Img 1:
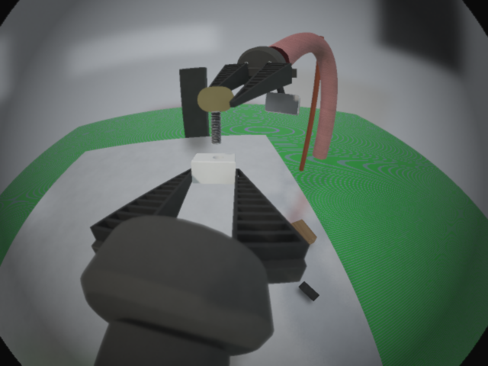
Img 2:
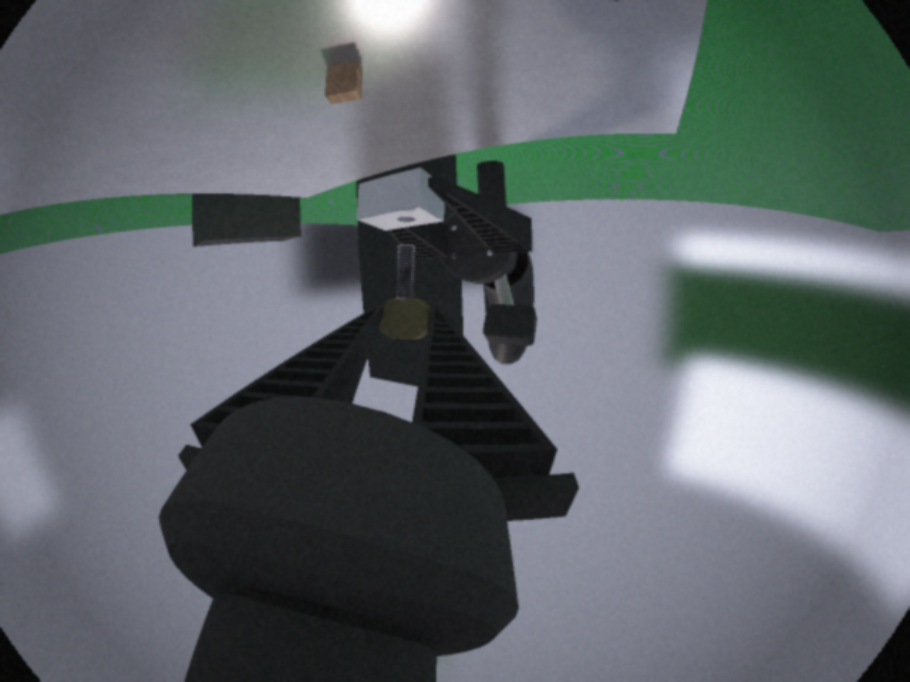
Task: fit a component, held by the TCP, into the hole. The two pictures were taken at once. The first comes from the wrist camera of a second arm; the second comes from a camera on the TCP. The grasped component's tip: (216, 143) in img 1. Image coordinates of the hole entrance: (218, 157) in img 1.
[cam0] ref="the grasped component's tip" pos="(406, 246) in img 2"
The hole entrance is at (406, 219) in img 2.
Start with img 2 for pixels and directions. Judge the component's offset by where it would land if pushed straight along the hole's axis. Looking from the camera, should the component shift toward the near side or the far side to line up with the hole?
Near side

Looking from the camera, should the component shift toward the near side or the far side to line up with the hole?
Near side
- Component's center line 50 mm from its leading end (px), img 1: (216, 89)
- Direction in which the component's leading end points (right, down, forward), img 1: [-0.03, 0.90, 0.43]
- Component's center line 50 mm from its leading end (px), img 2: (404, 335)
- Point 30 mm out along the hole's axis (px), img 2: (404, 271)
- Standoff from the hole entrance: 14.8 mm
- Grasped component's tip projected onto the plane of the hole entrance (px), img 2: (407, 221)
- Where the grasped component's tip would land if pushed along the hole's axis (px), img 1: (216, 158)
